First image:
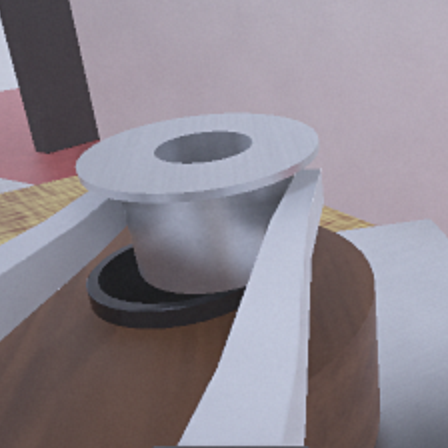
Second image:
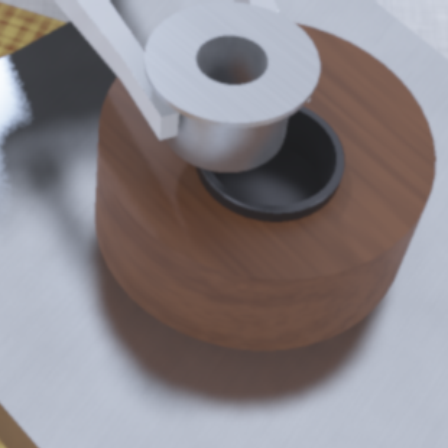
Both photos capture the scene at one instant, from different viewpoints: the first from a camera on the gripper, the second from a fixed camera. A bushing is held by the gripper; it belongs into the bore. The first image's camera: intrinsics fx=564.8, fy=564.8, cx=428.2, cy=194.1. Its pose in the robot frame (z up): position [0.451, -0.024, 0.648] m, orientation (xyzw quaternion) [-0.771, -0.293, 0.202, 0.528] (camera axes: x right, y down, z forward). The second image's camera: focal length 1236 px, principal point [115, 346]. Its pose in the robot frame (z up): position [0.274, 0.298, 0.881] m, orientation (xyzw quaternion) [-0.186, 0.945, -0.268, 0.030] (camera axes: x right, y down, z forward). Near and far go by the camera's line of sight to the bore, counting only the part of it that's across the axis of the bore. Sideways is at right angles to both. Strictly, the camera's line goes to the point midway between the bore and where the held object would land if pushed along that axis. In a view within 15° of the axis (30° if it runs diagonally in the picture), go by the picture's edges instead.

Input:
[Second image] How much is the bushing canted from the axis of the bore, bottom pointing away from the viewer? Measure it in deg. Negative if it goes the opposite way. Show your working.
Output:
If it were straight, the bushing would be seen about 42° from end-on
It's seen about 45° from end-on
Its top leans 45 - 42 = 3° away from the viewer, so its bottom points toward the viewer
So: -3

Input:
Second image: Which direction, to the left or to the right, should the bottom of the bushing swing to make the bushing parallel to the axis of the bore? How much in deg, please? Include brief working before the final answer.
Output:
Bottom at [223, 126]
20 mm back along its center line: [229, 79]
If it were straight, that would be at [231, 82]
The difference has a component of 2.5 px to the left
At about 3.3 px/mm, that's 2.5 / 3.3 = 0.8 mm
Its top leans asin(0.8 / 20) = 2° that way, so its bottom points to the right
So: left, 2 degrees

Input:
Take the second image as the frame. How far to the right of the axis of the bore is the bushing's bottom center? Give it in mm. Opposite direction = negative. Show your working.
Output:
Bottom at [223, 126], bore at [270, 152]
Gap along the axis ≈ 8.0 mm
Pushed straight in, it lands at [220, 143]
Its miss has a component of 51.1 px to the left
Scale that way ≈ 3.11 px/mm
Offset = 51.1 / 3.11 = 16.4 mm
So: -16.4
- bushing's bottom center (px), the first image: [223, 249]
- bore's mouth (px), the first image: [186, 261]
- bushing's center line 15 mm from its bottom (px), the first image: [213, 196]
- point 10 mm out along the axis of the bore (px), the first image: [180, 228]
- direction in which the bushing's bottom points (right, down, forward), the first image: [0.00, 0.91, 0.42]
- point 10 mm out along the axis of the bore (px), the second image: [275, 131]
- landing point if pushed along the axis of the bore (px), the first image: [227, 277]

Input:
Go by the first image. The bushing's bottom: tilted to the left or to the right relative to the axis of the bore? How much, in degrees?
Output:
right, 1 degree

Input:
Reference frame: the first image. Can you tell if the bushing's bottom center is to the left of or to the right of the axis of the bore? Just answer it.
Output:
right
